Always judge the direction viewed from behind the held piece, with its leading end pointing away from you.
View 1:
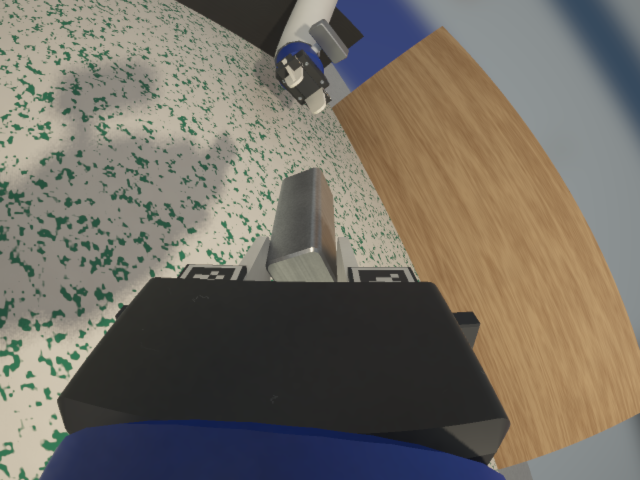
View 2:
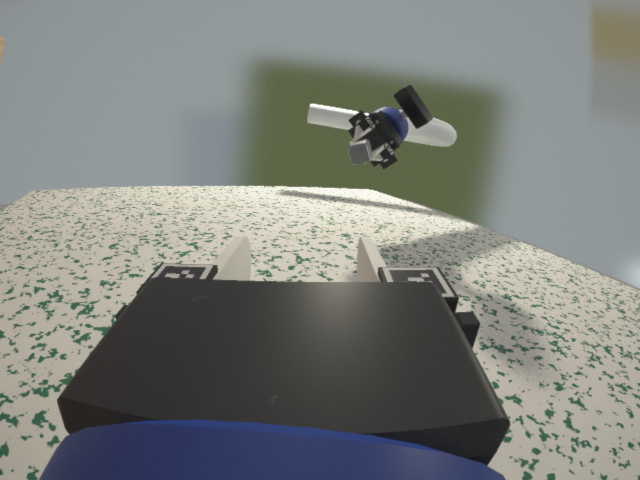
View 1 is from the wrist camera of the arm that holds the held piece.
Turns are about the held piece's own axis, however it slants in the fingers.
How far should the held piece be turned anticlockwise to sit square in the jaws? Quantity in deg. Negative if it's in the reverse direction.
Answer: -23
